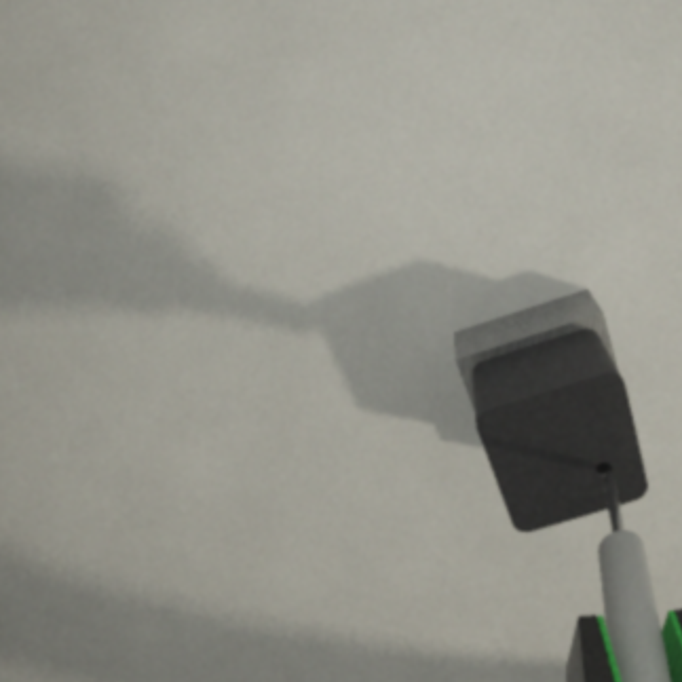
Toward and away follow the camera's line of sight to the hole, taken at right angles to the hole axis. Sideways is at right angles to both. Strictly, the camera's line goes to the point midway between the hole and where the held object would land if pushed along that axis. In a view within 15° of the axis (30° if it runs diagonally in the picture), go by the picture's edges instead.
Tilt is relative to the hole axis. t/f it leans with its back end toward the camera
true
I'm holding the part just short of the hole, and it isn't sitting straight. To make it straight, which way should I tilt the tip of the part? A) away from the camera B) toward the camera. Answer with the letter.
B
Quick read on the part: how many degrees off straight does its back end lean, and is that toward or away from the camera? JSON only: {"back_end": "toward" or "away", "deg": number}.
{"back_end": "toward", "deg": 6}
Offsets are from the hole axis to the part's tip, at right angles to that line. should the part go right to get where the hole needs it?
no
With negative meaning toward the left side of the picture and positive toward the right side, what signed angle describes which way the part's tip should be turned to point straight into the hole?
-5°
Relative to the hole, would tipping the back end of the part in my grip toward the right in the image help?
Yes
